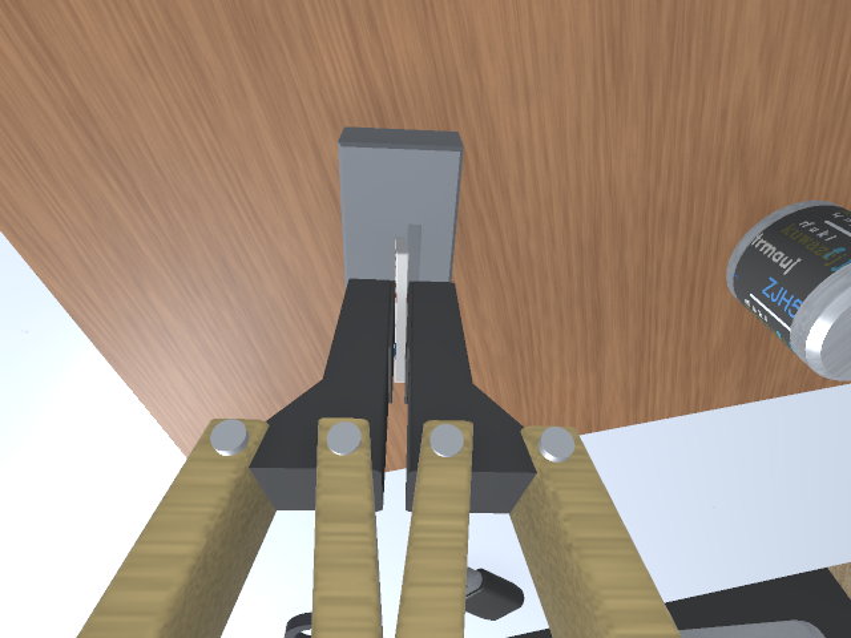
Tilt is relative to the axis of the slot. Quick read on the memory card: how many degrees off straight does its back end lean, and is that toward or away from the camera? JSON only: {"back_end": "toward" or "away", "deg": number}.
{"back_end": "toward", "deg": 20}

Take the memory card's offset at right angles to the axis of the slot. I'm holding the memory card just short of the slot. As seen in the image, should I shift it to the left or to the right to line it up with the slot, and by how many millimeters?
To the right, 3.5 mm

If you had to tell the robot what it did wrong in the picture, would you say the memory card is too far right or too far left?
I'd say it's too far left.

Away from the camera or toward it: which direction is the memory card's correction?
Toward the camera.

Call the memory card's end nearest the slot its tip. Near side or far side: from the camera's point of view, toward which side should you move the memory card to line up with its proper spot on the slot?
Near side
